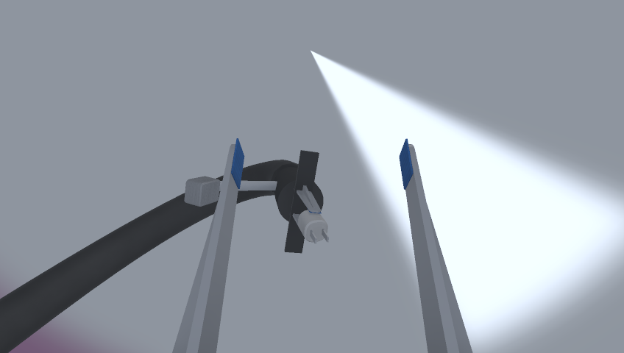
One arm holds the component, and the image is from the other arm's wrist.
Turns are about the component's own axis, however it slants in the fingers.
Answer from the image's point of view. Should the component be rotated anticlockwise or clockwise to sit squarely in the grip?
clockwise

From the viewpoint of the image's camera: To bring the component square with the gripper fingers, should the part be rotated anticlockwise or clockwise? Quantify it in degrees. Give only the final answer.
clockwise, 9°
